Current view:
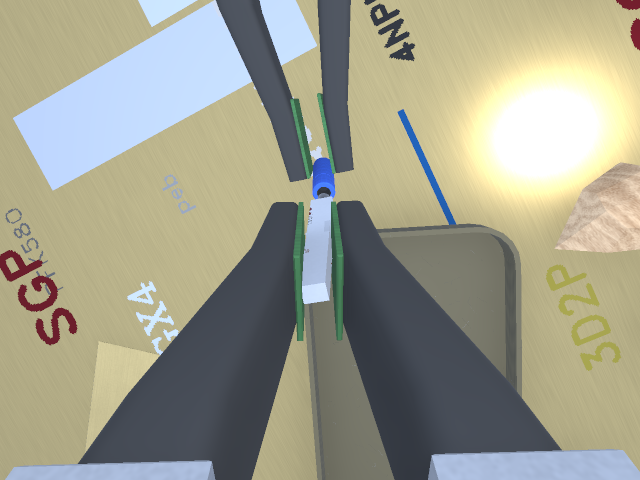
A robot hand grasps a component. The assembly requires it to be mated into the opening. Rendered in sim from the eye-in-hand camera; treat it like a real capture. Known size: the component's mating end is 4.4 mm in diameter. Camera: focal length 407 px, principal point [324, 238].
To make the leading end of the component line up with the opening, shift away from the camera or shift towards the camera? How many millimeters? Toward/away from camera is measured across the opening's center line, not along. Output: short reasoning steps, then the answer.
Tip at [323, 199], opening at [323, 193]
Gap along the axis ≈ 19.0 mm
Pushed straight in, it lands at [323, 174]
Its miss has a component of 18.3 px towards the camera
Scale that way ≈ 2.36 px/mm
Offset = 18.3 / 2.36 = 7.8 mm
=> away, 7.8 mm
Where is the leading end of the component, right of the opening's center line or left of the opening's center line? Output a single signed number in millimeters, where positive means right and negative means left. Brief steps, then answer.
Tip at [323, 199], opening at [323, 193]
Gap along the axis ≈ 19.0 mm
Pushed straight in, it lands at [323, 174]
Its miss has a component of 0.1 px left
Scale that way ≈ 2.62 px/mm
Offset = 0.1 / 2.62 = 0.0 mm
=> 0.0
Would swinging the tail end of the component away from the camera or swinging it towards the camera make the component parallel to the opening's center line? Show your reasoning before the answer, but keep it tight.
If it were straight, the component would be seen about 29° from end-on
It's seen about 20° from end-on
Its tail end leans 29 - 20 = 9° towards the camera, so its tip points away from the camera
=> away
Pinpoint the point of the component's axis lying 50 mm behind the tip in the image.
[316, 274]
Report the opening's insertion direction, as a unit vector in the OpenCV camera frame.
[-0.01, -0.56, 0.83]
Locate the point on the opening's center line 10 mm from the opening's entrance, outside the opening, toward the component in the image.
[324, 205]
